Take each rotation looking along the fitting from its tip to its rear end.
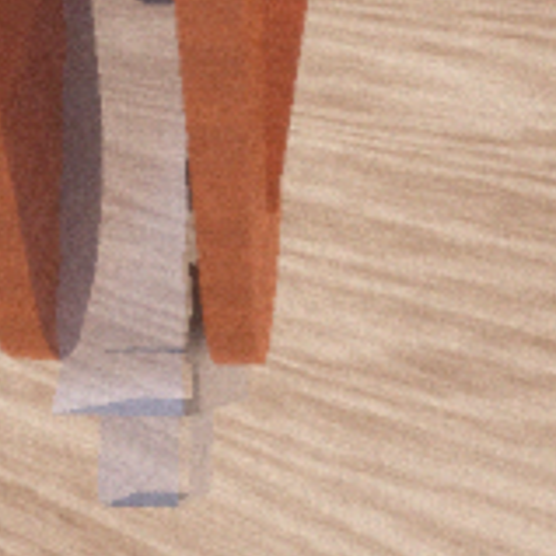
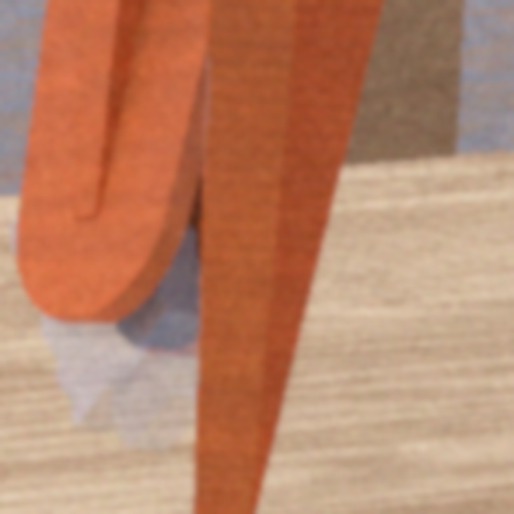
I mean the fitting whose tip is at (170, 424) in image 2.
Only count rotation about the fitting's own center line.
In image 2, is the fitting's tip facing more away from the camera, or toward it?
toward

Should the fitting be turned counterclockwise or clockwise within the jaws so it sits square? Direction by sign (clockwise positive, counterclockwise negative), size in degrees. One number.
+7.4
